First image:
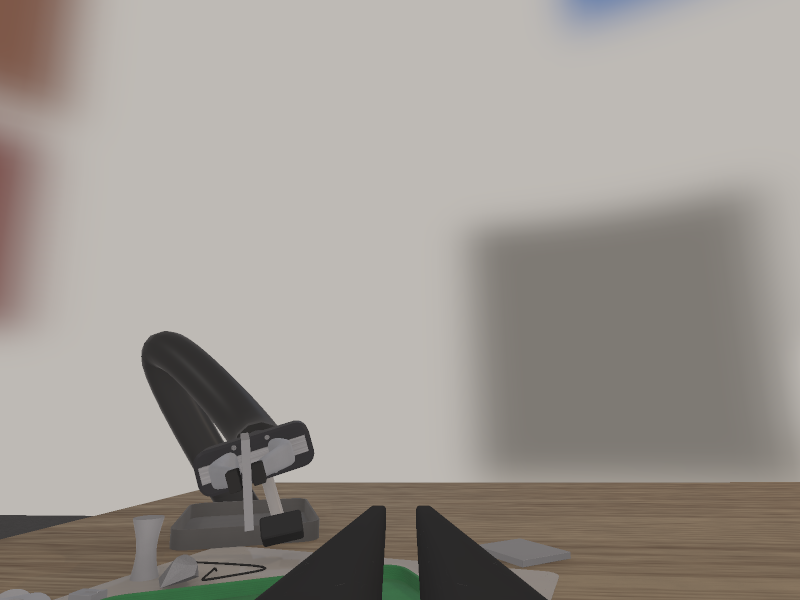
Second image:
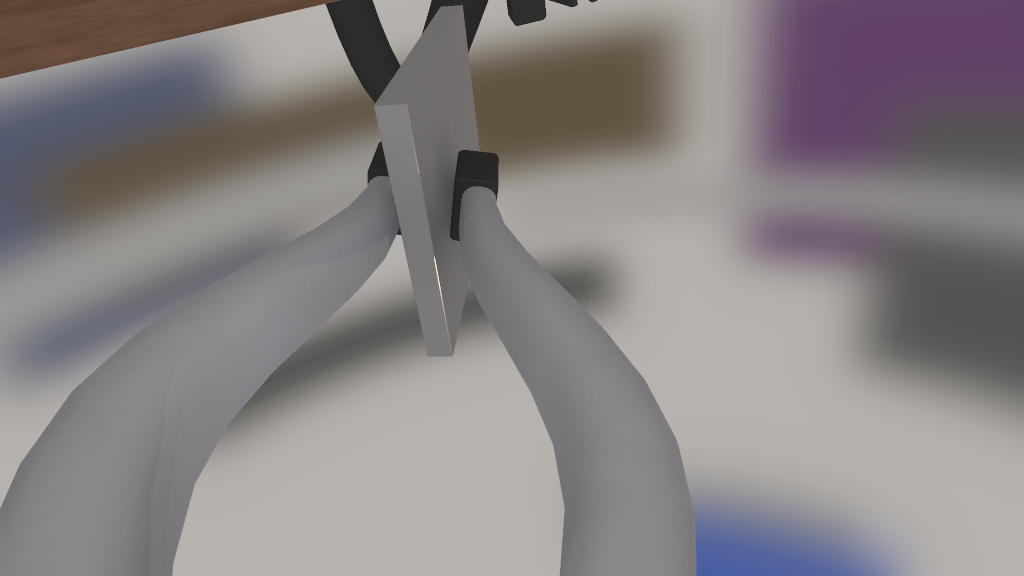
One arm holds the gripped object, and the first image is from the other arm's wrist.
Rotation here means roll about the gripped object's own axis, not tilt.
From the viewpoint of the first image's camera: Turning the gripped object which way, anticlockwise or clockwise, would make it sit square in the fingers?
Anticlockwise
